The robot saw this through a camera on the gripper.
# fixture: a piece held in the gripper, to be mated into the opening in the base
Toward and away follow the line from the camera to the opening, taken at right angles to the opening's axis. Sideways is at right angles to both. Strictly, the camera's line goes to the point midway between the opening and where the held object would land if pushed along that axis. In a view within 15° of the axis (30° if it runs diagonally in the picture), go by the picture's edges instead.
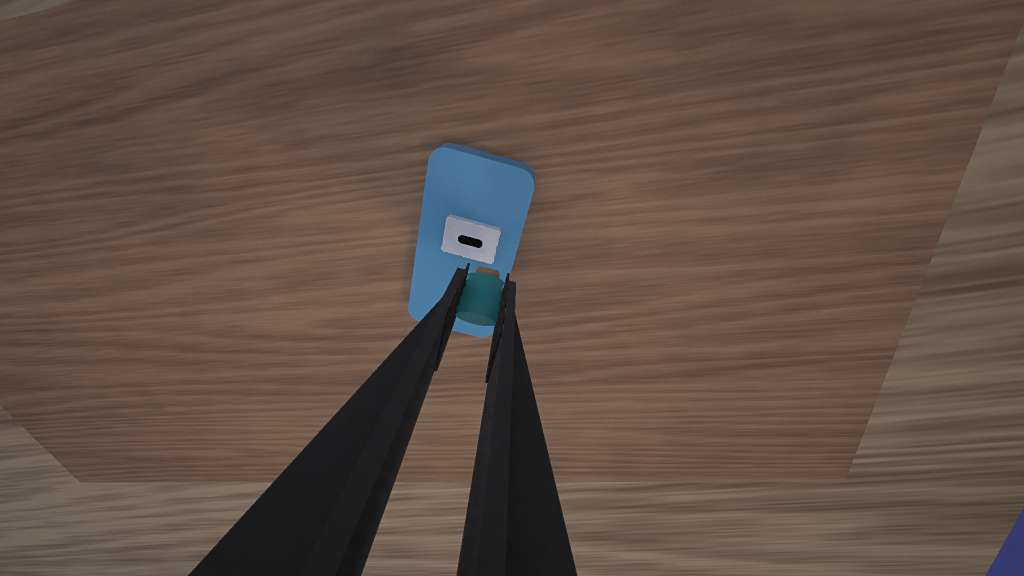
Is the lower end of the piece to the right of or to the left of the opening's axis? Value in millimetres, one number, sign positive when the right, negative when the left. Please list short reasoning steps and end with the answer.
Leading end at (488, 271), opening at (470, 241)
Gap along the axis ≈ 11.9 mm
Pushed straight in, it lands at (492, 257)
Its miss has a component of 26.7 px to the right
Scale that way ≈ 2.54 px/mm
Offset = 26.7 / 2.54 = 10.5 mm
Answer: 10.5
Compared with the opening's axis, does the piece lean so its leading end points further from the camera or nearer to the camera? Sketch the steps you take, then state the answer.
If it were straight, the piece would be seen about 29° from end-on
It's seen about 27° from end-on
Its back end leans 29 - 27 = 2° nearer to the camera, so its leading end points further from the camera
Answer: further
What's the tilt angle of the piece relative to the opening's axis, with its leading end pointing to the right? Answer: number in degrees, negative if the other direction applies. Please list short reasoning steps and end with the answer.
Leading end at (488, 271)
30 mm back along its center line: (477, 314)
If it were straight, that would be at (473, 316)
The difference has a component of 2.6 px to the right
At about 3.22 px/mm, that's 2.6 / 3.22 = 0.8 mm
Its back end leans asin(0.8 / 30) = 2° that way, so its leading end points to the left
Answer: -2
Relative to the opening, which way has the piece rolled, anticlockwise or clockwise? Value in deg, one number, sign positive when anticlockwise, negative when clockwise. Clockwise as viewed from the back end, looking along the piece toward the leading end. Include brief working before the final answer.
Across its leading end, its midline runs from (476, 268) to (499, 274)
Matched to the opening, that would run from (476, 268) to (499, 274)
So it's rolled about 0°
Answer: 0
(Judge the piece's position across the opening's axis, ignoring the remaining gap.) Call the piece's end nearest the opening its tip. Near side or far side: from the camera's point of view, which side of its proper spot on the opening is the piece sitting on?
Far side
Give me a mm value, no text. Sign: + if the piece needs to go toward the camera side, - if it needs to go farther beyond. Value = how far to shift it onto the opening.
2.9
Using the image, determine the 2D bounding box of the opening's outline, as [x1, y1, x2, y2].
[457, 235, 482, 247]
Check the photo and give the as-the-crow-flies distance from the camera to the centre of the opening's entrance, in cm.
16.3 cm
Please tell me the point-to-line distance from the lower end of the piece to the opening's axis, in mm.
10.9
